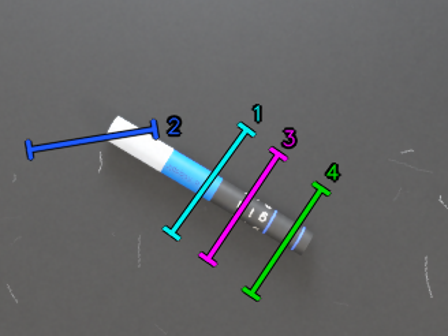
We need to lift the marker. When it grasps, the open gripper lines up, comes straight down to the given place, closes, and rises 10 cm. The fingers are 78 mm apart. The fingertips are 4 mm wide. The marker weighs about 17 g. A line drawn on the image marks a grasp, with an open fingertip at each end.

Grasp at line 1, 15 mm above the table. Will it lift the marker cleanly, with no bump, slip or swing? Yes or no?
No
